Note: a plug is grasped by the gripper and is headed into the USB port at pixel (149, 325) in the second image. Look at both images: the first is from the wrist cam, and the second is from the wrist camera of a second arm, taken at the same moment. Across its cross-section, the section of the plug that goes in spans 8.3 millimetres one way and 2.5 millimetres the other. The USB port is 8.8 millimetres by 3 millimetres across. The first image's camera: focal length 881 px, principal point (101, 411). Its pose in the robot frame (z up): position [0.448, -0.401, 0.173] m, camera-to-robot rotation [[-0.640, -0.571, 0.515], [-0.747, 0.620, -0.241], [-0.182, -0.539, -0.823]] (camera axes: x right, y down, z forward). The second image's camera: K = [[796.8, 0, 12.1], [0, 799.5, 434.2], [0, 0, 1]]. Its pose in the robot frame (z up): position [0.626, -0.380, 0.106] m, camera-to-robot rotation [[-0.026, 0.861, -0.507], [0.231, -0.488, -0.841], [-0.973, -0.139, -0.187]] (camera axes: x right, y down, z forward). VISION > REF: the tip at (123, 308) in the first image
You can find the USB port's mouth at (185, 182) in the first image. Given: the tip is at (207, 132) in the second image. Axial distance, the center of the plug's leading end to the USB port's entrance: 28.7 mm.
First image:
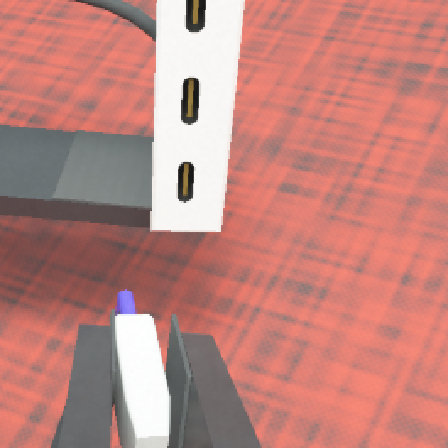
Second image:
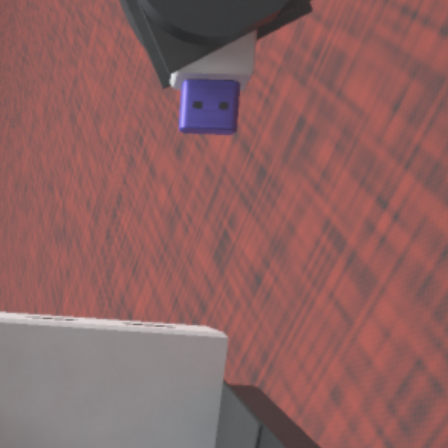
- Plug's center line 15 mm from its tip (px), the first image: (135, 376)
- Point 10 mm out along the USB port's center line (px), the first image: (185, 217)
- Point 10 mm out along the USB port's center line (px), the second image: (155, 262)
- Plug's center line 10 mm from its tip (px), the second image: (212, 60)
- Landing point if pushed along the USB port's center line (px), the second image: (184, 332)
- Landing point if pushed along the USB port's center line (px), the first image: (129, 198)
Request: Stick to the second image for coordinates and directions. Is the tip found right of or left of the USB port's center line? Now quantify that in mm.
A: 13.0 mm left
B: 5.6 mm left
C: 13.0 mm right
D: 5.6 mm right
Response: D
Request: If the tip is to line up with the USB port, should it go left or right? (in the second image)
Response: Left
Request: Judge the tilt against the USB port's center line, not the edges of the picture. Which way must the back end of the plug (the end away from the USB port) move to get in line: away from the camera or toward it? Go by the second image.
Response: Toward it
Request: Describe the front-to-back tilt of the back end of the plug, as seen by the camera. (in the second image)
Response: Leaning away from the camera
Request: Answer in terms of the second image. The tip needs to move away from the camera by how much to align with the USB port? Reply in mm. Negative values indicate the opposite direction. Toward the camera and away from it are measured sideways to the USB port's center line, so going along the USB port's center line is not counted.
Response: 9.1
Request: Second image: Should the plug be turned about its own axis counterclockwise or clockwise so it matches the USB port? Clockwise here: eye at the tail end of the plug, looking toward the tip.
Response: Counterclockwise
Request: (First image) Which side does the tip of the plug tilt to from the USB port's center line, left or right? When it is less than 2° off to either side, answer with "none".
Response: Left
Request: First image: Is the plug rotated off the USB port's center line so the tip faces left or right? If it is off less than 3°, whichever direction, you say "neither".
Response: Left
